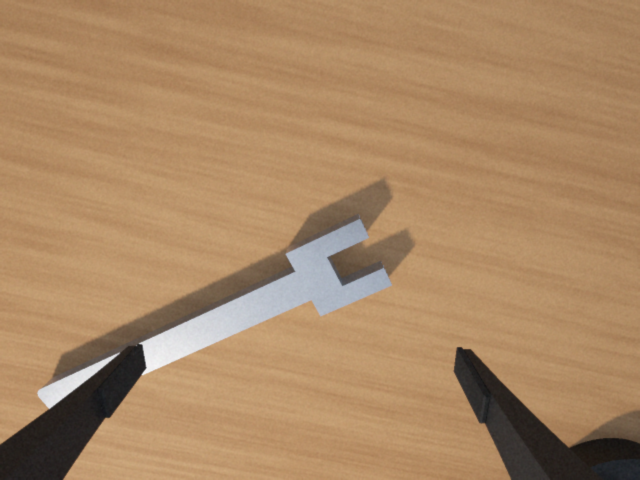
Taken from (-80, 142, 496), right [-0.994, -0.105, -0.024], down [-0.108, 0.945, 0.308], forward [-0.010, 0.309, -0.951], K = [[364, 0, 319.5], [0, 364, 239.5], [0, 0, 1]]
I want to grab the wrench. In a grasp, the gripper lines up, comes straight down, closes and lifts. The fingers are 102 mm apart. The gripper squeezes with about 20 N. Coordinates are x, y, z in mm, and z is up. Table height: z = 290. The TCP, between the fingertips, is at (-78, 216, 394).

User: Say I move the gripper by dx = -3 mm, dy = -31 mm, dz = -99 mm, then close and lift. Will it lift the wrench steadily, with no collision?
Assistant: No.

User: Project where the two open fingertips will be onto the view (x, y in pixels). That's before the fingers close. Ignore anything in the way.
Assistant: (232, 203) and (414, 203)
